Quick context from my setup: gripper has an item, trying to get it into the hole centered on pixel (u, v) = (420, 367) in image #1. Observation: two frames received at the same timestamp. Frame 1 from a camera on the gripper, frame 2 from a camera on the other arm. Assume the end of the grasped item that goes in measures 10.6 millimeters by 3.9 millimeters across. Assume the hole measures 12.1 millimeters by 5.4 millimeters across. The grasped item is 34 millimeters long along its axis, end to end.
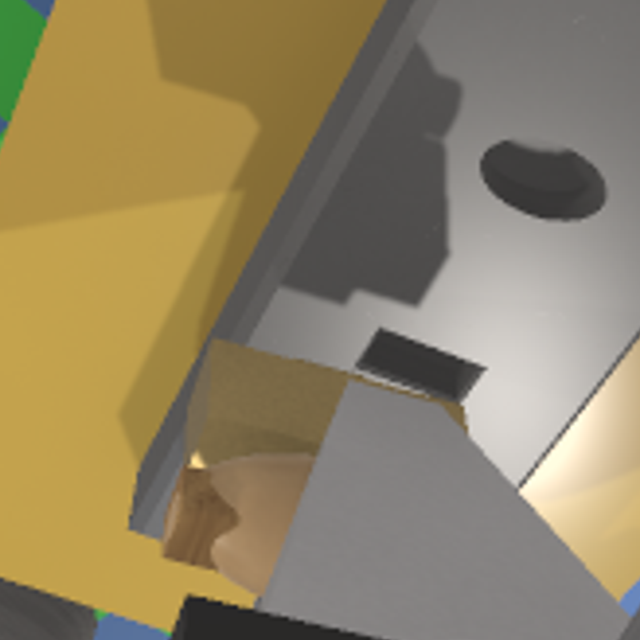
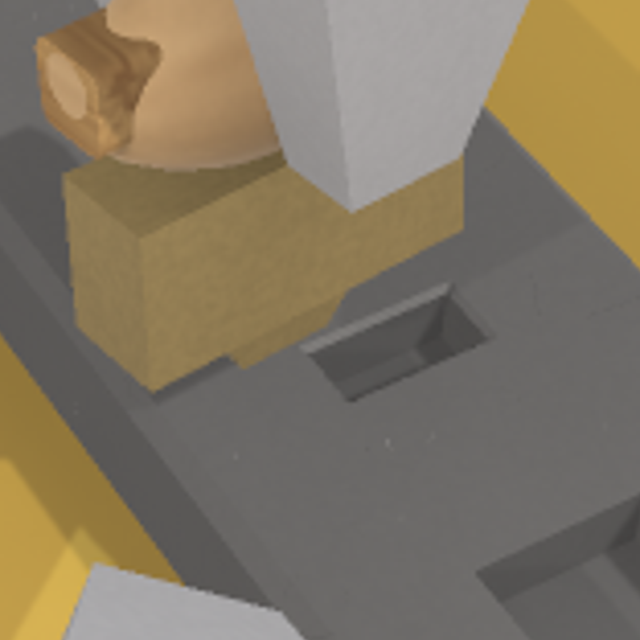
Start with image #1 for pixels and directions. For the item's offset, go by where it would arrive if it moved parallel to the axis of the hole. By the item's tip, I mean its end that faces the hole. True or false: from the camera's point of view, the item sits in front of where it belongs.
True
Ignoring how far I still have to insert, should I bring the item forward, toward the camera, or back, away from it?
I should bring it back.
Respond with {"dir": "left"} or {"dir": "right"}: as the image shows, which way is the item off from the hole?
{"dir": "left"}
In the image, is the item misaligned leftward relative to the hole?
Yes
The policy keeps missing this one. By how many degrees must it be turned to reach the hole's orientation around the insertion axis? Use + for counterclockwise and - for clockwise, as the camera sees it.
-5°
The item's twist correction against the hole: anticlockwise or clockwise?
The twist correction is clockwise.
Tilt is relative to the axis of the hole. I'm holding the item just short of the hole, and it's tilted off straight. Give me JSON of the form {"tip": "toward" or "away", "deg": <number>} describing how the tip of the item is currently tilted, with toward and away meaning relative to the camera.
{"tip": "away", "deg": 8}
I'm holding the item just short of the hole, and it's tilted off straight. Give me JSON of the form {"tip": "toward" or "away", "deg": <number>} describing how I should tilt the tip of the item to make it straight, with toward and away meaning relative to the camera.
{"tip": "toward", "deg": 8}
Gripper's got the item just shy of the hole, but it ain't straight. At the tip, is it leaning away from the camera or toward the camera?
Away
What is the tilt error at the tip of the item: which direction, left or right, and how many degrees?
Left, 4°
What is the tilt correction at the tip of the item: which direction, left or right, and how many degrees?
Right, 4°
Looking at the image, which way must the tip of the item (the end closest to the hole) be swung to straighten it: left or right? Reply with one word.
right
